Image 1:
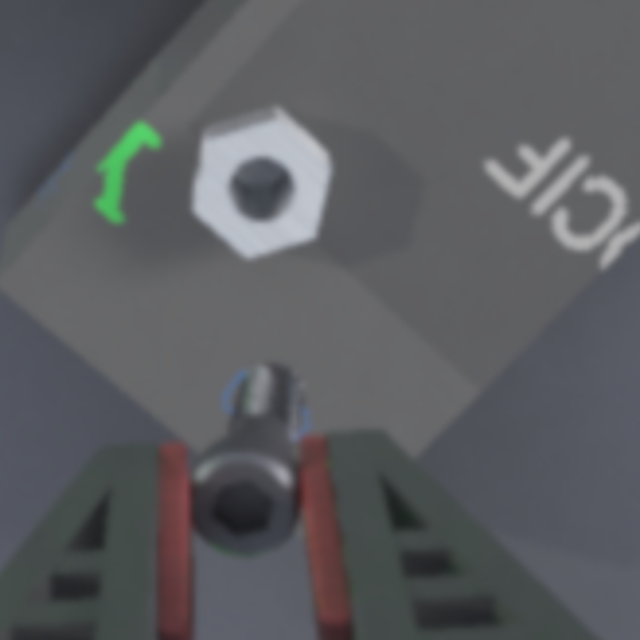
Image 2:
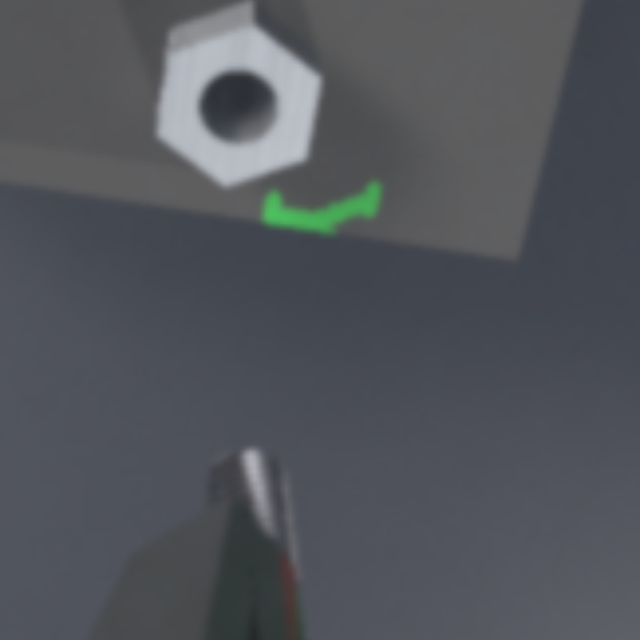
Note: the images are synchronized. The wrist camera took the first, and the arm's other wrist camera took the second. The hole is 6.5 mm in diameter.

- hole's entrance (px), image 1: (262, 189)
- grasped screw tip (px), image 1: (272, 391)
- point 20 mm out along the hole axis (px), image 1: (269, 252)
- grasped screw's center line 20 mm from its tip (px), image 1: (246, 494)
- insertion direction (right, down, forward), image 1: [-0.10, -0.49, 0.87]
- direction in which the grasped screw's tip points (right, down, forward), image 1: [0.03, -0.48, 0.87]
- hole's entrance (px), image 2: (238, 107)
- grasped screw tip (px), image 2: (246, 479)
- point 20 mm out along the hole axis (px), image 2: (236, 221)
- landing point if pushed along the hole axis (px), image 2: (250, 114)
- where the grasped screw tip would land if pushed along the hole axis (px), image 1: (251, 194)

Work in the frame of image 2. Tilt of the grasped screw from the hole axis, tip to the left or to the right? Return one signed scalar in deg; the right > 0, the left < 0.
-4

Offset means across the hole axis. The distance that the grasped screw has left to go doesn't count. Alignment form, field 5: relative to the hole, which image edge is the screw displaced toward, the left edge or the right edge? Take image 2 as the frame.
Right edge

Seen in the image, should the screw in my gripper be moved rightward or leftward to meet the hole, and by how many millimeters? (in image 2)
Leftward, 1 mm

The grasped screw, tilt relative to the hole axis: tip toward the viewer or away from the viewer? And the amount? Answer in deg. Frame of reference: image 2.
Unclear from this view: somewhere between 9° toward and 19° away. I'd look again from closer, or from another side.
